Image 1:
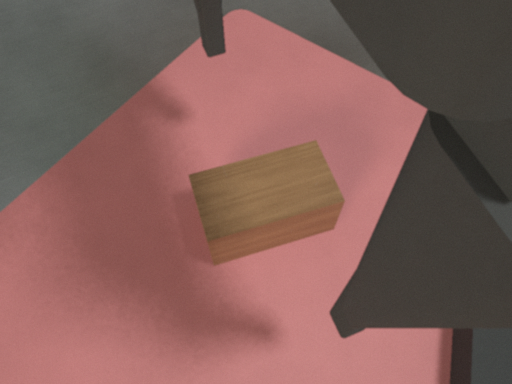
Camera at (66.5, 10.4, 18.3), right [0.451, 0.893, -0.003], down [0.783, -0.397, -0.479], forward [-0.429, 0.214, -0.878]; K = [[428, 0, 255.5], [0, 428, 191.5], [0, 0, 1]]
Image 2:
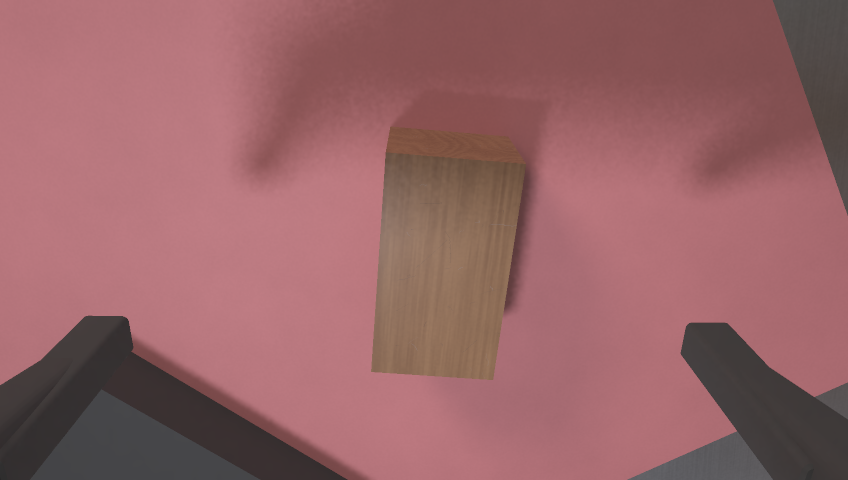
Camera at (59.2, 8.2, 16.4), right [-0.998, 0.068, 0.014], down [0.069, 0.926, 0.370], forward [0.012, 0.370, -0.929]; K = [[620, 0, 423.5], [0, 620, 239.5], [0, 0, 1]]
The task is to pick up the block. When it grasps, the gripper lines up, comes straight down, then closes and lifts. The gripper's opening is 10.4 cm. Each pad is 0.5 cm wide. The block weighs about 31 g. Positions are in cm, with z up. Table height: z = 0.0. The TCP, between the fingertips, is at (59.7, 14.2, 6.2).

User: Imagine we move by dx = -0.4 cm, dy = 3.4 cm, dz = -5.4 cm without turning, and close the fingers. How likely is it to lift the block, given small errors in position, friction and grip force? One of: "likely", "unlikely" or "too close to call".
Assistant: too close to call

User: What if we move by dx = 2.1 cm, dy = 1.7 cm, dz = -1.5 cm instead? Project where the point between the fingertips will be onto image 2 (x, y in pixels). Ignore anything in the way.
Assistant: (322, 375)

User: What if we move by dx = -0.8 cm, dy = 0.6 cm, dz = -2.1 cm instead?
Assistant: (448, 311)

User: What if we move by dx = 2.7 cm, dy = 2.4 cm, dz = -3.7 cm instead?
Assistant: (313, 351)
